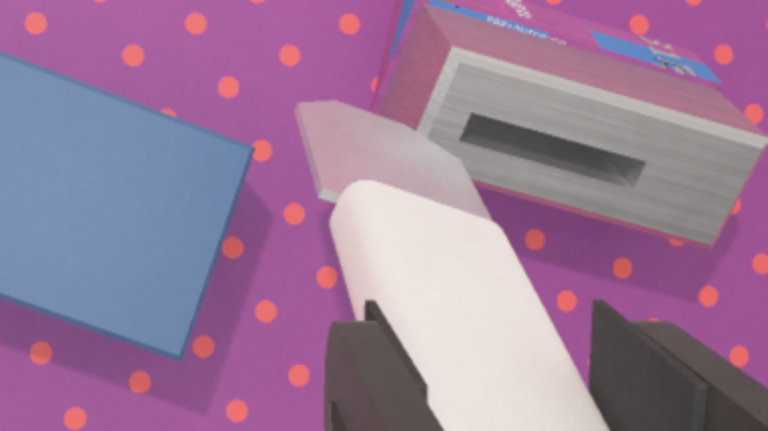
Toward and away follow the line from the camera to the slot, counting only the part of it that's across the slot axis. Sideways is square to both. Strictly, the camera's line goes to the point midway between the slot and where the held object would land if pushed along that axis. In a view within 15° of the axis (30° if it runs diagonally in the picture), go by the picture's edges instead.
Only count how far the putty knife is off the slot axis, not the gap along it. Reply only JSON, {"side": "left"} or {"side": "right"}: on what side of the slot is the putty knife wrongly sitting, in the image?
{"side": "left"}

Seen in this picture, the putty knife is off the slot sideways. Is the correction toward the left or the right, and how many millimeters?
Toward the right, 21.5 mm

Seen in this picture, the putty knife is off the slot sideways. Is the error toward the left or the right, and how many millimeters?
Toward the left, 21.5 mm

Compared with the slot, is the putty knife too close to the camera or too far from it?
Too close

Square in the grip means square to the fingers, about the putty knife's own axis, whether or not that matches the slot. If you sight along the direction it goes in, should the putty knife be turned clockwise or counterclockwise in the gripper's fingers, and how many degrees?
Counterclockwise, 21 degrees

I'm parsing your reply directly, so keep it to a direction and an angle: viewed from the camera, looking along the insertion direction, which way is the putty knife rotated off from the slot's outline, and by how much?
clockwise 3°
